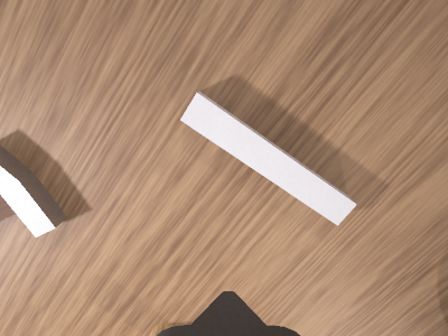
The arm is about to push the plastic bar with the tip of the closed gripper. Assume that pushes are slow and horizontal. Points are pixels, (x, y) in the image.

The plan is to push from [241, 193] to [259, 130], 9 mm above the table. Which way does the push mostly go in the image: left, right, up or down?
up

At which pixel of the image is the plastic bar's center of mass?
[271, 161]

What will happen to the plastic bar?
It slides, and turns clockwise by about 20° (seen from above).
